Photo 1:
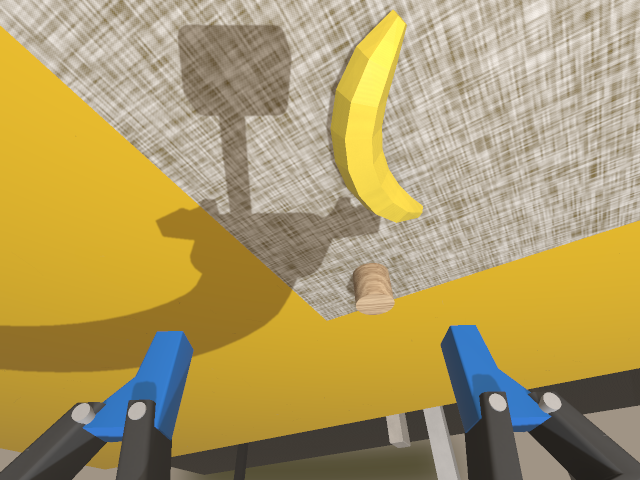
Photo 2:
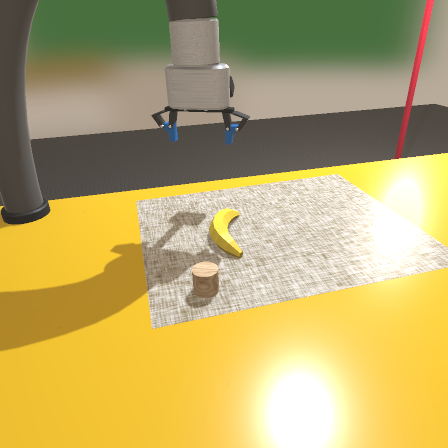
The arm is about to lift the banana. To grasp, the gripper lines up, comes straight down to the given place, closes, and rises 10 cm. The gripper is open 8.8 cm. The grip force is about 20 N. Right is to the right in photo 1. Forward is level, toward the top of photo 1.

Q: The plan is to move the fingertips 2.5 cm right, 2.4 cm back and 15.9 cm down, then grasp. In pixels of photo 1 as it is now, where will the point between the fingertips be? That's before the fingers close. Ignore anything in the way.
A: (349, 148)

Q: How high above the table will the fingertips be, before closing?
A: 0.5 cm

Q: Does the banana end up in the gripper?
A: Yes
